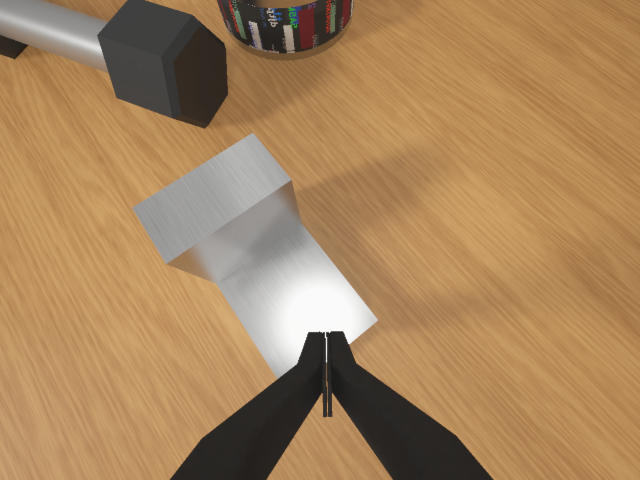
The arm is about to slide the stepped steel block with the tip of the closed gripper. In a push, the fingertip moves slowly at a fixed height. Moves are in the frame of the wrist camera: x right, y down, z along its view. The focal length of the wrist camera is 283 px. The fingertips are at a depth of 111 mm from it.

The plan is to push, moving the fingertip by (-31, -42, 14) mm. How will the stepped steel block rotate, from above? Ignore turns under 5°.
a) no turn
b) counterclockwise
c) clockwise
a

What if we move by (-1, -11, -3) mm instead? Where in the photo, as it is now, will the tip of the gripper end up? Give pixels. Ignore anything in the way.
(324, 317)
